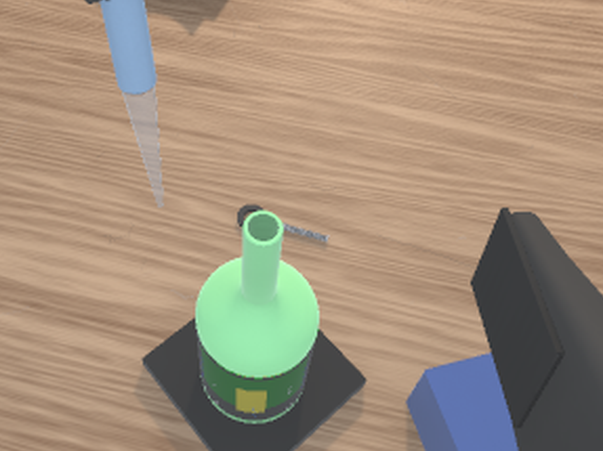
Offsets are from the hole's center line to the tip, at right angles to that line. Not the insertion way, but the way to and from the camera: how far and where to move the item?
10 mm farther from the camera
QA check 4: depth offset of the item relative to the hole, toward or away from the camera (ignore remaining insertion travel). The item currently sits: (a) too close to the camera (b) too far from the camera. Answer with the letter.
a
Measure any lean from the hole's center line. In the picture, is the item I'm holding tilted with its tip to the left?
No
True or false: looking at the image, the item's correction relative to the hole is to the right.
True
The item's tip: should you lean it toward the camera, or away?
away
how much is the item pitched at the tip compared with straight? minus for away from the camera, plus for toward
+8°
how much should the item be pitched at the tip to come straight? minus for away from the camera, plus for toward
-8°
